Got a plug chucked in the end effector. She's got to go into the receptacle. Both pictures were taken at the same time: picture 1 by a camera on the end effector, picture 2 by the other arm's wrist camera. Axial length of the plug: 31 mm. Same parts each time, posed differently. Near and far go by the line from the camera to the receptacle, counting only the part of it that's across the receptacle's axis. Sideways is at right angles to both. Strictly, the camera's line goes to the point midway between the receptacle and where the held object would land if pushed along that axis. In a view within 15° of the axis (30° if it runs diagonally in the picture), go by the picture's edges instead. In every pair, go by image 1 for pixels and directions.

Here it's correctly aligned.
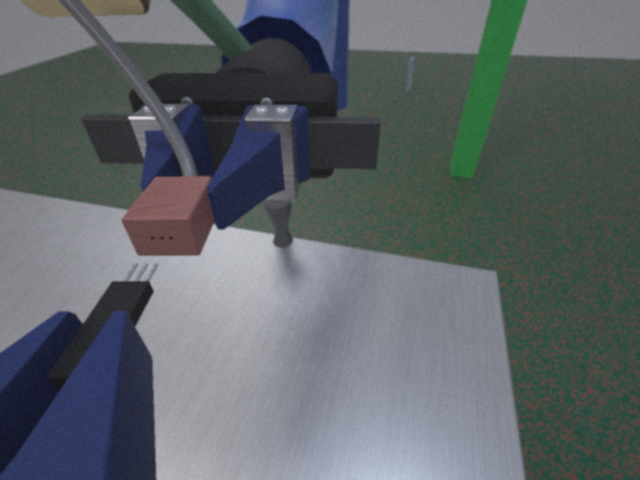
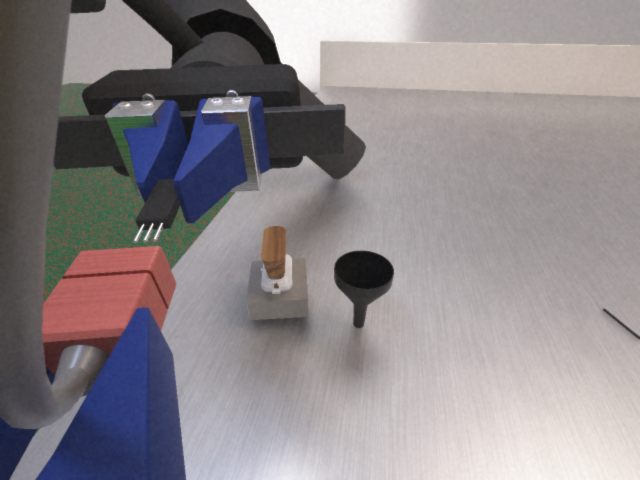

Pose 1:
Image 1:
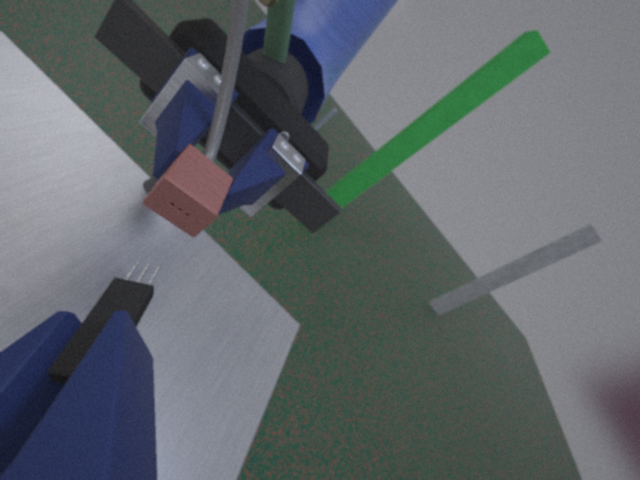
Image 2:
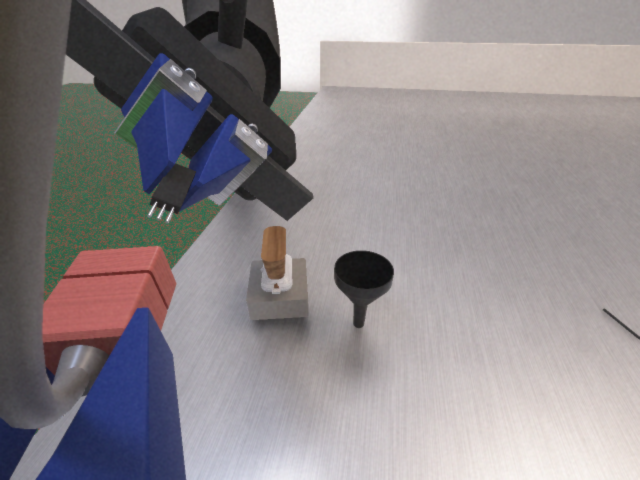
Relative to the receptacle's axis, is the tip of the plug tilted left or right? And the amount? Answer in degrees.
Right, 1°
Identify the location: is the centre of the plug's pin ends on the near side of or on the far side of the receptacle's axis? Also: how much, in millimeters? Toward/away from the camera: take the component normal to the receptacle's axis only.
Far side, 1.7 mm
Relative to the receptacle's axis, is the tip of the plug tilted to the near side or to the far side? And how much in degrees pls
0°
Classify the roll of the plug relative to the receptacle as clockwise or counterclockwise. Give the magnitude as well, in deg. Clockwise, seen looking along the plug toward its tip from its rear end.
Counterclockwise, 29°
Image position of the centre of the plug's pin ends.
[148, 265]

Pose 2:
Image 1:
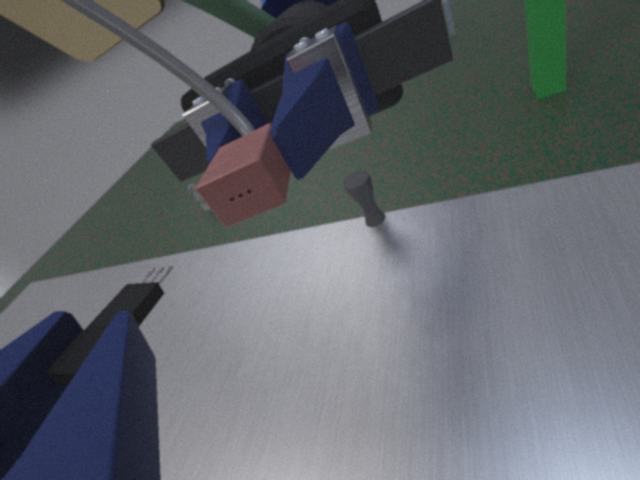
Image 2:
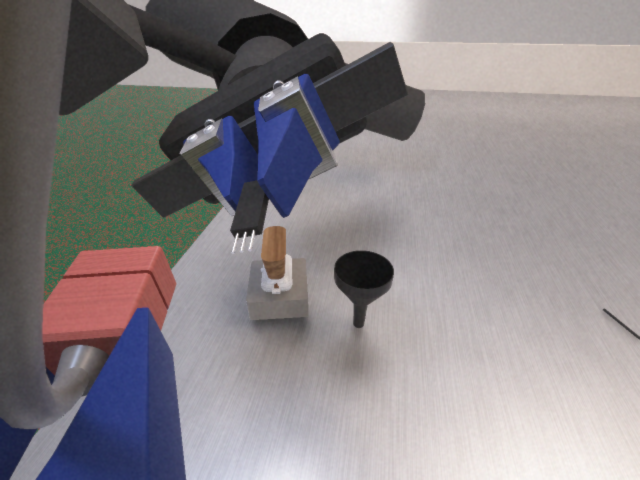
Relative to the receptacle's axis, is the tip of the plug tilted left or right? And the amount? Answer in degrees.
Right, 9°
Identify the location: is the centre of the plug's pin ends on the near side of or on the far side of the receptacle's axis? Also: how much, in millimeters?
Far side, 23.4 mm
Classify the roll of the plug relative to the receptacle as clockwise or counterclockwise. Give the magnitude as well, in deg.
Clockwise, 13°
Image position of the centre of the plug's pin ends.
[163, 268]

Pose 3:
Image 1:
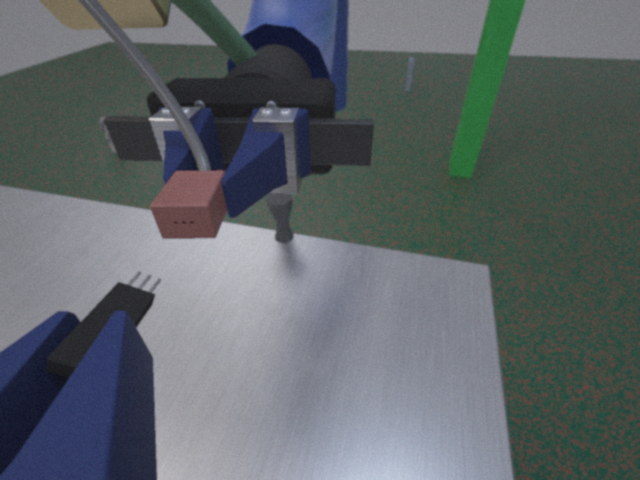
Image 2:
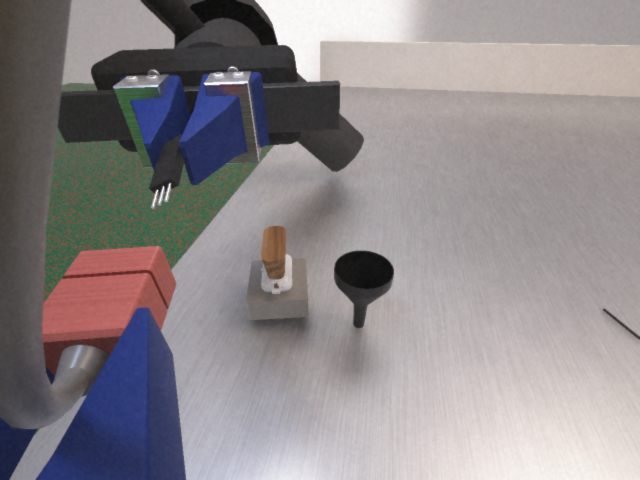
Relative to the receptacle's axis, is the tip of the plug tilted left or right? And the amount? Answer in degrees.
Right, 6°
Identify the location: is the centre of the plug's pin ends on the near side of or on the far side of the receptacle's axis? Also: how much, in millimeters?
Near side, 1.3 mm
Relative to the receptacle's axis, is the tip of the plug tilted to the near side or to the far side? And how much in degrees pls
Far side, 10°
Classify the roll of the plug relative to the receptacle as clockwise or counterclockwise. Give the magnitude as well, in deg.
Clockwise, 25°
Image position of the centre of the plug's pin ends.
[149, 276]

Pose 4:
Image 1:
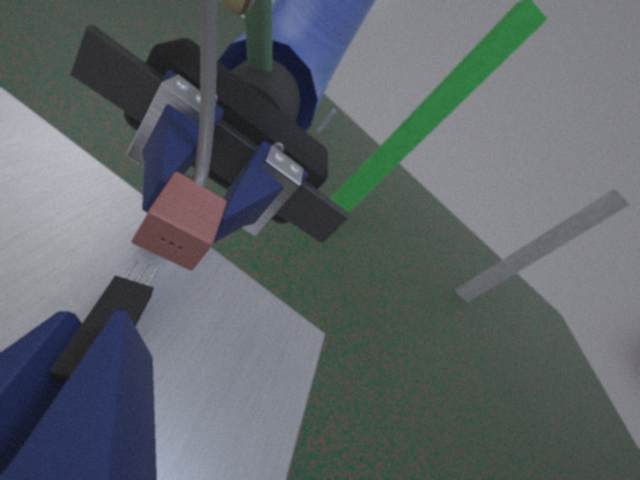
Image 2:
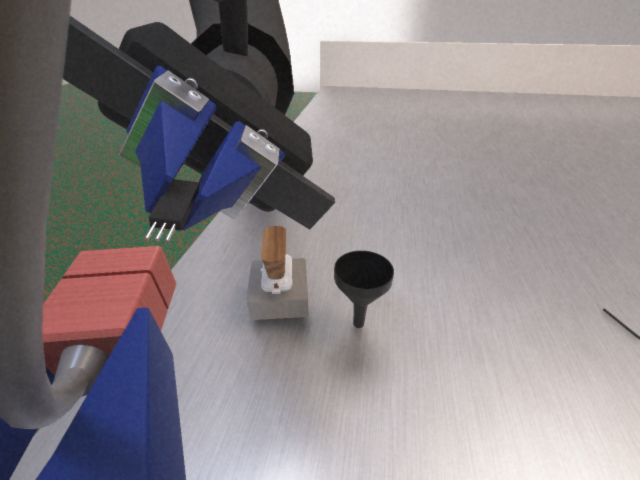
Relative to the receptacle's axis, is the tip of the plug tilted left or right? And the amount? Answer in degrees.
Right, 2°
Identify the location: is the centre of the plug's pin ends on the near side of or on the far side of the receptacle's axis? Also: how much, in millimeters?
Near side, 0.3 mm
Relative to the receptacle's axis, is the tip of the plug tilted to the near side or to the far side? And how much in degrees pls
Near side, 2°
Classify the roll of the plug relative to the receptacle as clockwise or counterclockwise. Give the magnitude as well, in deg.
Counterclockwise, 12°
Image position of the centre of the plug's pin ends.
[146, 264]

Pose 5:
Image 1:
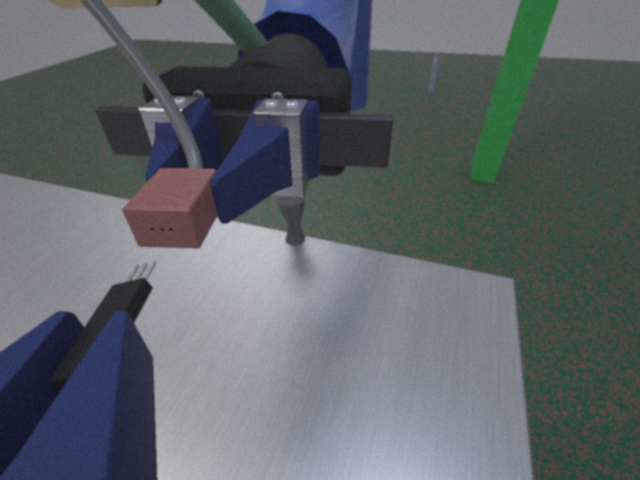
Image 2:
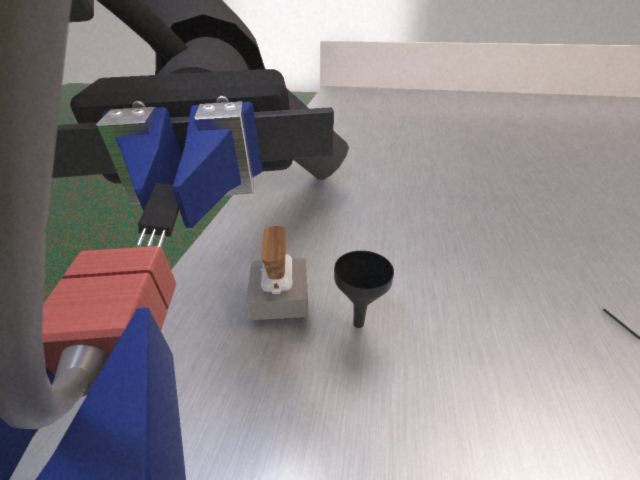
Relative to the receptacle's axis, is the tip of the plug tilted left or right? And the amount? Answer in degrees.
Left, 3°
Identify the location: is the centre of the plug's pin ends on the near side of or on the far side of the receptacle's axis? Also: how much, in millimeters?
Far side, 1.8 mm
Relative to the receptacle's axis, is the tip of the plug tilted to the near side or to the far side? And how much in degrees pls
Far side, 2°
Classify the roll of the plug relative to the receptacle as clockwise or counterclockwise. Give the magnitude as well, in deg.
Counterclockwise, 16°
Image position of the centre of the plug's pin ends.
[146, 264]
